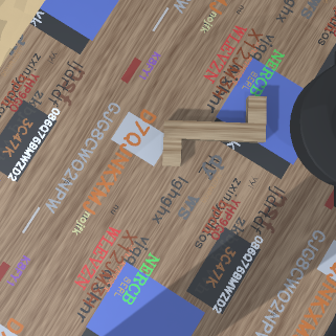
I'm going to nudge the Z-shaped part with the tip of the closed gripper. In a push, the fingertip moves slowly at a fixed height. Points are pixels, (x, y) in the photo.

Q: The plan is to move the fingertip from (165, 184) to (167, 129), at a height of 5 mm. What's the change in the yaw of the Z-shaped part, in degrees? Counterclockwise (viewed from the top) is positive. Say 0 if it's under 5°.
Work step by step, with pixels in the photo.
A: In the photo, it goes mostly up.
The center of mass is at (214, 131).
The push's line passes left of the center of mass.
Pushing up, left of the center of mass, turns it clockwise.
Answer: -31
